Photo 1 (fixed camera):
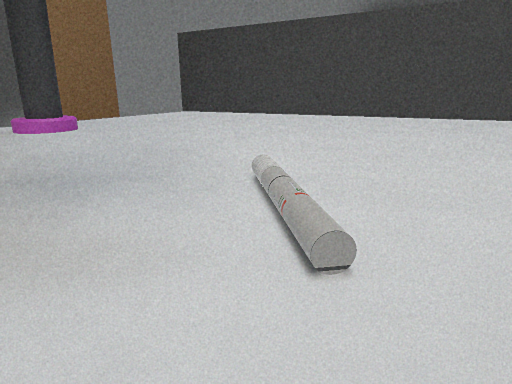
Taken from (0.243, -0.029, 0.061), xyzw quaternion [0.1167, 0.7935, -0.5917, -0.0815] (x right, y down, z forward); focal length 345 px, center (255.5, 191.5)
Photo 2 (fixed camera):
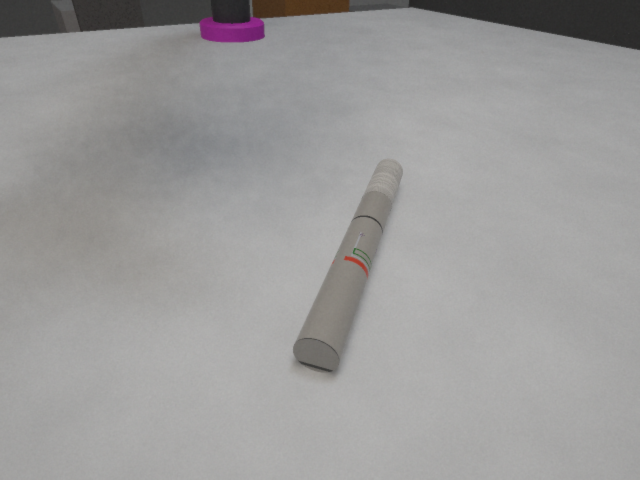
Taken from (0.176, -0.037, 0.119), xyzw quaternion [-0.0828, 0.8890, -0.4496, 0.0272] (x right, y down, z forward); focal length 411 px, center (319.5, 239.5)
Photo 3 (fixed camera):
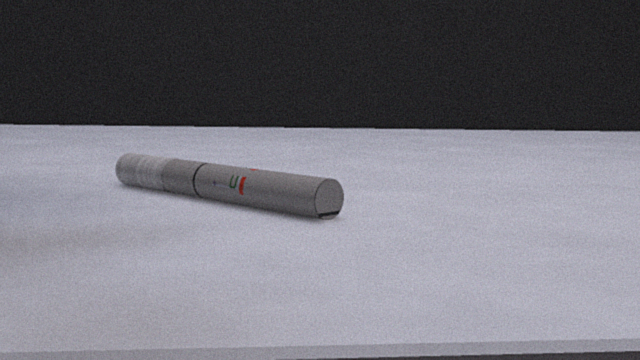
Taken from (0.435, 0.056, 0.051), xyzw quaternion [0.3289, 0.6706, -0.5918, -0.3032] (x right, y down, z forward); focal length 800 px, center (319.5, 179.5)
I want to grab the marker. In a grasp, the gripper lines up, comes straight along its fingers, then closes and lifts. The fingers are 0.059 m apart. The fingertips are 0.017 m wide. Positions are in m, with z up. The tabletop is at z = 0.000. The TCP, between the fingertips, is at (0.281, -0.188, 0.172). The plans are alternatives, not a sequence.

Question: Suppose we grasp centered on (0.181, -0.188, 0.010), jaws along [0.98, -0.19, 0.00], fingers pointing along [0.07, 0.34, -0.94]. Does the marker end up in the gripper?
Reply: Yes.

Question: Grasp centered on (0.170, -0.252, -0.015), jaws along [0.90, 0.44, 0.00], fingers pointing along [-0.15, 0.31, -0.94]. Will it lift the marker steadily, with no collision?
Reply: No.

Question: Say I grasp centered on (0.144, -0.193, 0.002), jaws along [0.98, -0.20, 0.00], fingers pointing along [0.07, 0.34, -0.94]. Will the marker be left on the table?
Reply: Yes.

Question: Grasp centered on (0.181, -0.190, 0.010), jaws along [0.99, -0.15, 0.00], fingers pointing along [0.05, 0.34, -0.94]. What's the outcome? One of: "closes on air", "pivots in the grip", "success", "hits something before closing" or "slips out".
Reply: success

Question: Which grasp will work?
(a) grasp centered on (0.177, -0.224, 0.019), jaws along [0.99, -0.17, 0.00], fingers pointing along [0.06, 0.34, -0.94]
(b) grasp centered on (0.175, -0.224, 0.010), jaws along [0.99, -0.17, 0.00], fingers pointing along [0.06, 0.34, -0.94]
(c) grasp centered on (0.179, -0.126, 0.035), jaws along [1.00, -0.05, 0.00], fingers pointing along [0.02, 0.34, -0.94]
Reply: (b)

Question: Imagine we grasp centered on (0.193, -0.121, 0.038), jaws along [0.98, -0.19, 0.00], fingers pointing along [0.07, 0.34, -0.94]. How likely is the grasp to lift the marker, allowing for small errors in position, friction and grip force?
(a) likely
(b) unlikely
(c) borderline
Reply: b

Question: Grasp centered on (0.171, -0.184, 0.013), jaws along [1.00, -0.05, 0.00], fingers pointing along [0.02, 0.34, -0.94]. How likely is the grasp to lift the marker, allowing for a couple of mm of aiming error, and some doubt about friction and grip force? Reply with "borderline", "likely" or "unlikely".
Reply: borderline
